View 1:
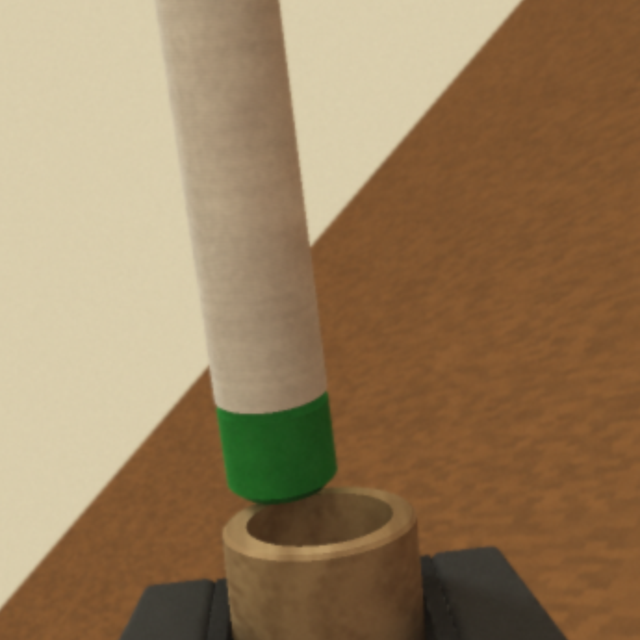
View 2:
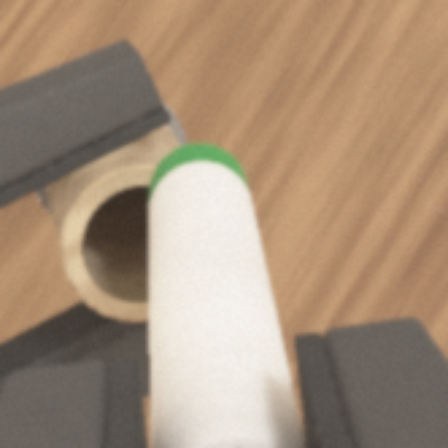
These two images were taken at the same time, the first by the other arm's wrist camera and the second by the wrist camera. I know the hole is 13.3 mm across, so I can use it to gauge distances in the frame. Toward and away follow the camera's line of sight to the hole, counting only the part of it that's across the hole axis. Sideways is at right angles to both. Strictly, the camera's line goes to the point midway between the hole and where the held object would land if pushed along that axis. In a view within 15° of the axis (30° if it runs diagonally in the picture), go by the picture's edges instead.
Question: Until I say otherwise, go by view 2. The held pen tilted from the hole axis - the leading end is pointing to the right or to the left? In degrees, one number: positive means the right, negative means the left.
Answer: 6
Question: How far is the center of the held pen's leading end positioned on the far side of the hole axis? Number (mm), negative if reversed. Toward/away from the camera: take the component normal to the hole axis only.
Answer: -3.2
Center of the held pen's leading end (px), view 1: [283, 484]
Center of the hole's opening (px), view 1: [319, 518]
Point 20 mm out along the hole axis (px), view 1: [300, 300]
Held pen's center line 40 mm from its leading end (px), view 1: [226, 65]
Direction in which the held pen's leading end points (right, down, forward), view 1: [0.09, 0.96, 0.28]
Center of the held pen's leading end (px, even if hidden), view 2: [198, 188]
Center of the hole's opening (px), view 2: [142, 244]
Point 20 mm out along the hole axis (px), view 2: [165, 300]
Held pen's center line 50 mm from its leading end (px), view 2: [216, 348]
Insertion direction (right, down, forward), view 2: [-0.22, -0.09, 0.97]
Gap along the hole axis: 0.9 mm
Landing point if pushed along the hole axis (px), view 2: [197, 186]
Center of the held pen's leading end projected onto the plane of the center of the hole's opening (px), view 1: [284, 493]
